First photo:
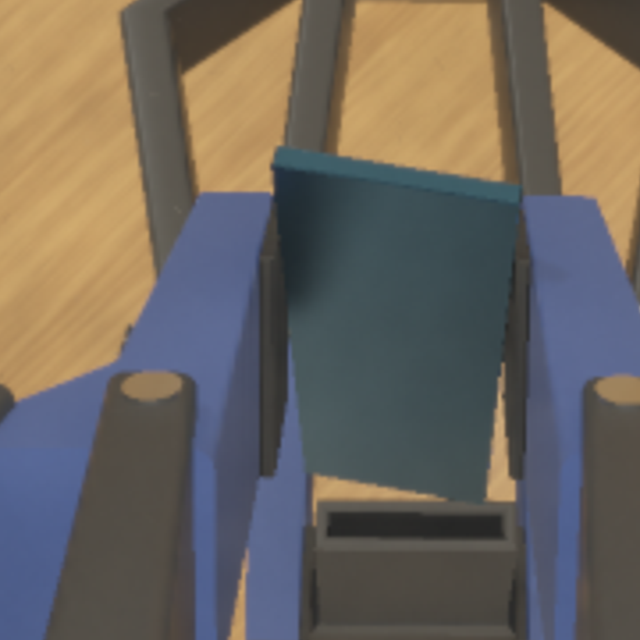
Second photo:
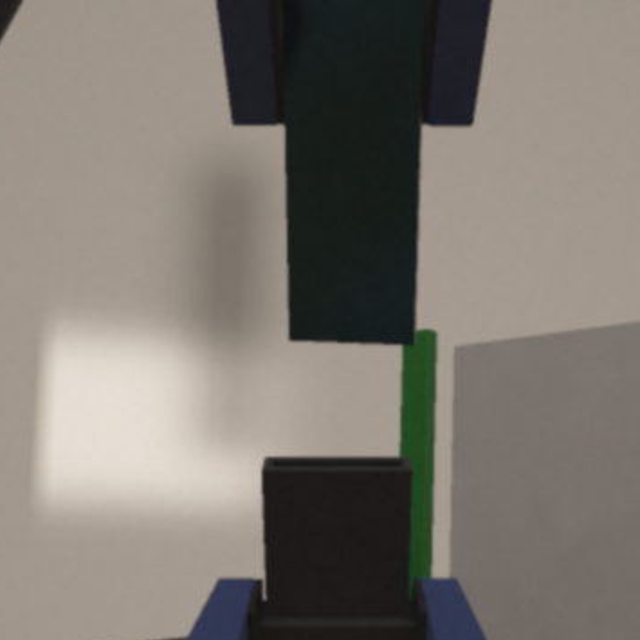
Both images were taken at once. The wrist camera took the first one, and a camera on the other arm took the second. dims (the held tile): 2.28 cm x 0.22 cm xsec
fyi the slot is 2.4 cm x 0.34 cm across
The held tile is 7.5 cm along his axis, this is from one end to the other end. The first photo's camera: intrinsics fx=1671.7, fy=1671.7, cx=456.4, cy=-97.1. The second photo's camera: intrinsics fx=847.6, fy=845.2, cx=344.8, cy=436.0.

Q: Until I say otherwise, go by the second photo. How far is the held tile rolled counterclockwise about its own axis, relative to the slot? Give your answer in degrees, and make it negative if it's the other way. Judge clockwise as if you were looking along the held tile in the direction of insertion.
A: -10
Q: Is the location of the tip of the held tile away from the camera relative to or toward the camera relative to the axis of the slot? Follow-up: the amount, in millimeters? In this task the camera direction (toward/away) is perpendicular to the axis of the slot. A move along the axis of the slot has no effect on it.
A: away, 2.7 mm
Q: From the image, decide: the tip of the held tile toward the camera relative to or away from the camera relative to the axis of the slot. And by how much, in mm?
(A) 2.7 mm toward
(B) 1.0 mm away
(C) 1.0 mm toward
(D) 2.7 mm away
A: D
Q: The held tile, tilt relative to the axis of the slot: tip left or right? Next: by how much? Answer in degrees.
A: 0°
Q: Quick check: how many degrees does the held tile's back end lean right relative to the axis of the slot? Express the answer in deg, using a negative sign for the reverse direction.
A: 0
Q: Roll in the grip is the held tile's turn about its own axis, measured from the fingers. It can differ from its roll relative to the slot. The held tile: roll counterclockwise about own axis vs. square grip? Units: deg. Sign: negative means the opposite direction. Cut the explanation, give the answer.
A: -10
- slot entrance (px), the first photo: [416, 524]
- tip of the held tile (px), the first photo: [396, 481]
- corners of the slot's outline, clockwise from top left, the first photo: [328, 510], [503, 512], [504, 537], [327, 535]
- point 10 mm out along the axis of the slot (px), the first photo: [417, 496]
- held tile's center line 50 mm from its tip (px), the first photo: [396, 300]
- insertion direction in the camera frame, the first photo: [-0.03, 0.64, 0.76]
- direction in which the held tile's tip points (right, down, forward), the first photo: [-0.03, 0.64, 0.77]
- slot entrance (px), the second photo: [336, 462]
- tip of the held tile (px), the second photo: [351, 342]
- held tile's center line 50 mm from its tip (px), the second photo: [353, 38]
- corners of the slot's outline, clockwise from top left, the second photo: [273, 459], [400, 459], [402, 465], [271, 465]
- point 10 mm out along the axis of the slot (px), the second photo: [336, 411]
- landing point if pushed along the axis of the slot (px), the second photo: [351, 457]
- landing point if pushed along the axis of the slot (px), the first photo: [395, 543]
